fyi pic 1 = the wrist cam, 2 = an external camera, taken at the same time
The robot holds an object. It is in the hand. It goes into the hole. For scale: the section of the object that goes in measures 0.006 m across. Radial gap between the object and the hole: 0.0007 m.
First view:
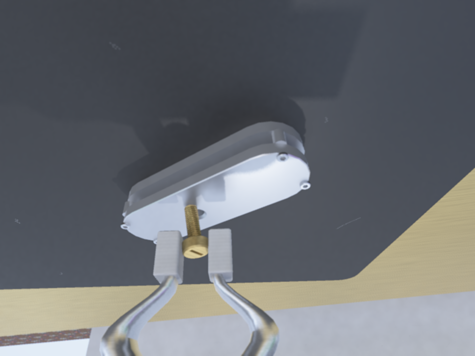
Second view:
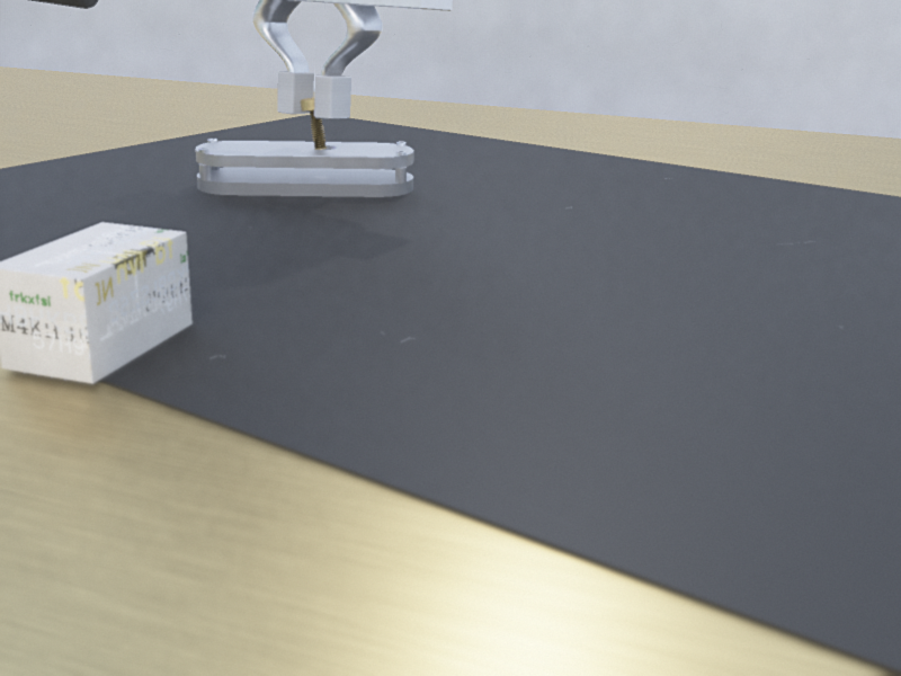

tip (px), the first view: (190, 208)
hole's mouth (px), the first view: (196, 214)
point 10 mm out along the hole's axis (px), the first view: (195, 233)
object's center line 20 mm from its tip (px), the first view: (196, 248)
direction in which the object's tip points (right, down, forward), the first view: [-0.21, -0.77, 0.61]
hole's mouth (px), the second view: (326, 147)
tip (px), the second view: (320, 149)
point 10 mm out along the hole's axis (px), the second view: (326, 124)
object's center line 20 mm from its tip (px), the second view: (313, 102)
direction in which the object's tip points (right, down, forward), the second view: [0.12, 0.95, 0.28]
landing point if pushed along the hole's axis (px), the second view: (320, 150)
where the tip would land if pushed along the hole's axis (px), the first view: (190, 207)
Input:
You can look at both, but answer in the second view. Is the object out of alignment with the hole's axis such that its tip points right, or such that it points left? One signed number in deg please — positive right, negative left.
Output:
7.5
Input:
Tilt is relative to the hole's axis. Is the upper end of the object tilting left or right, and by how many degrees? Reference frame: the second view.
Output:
Left, 7.5 degrees
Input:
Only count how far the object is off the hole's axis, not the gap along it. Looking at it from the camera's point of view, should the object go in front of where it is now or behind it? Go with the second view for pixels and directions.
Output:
behind
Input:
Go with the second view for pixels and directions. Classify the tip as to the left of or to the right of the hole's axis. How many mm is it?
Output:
left, 3 mm
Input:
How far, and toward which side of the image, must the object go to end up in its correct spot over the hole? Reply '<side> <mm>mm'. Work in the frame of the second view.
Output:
right 3mm
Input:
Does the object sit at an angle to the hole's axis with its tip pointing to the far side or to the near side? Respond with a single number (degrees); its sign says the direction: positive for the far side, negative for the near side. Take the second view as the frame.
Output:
-5.1
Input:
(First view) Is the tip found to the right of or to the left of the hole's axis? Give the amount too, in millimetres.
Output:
left, 3 mm
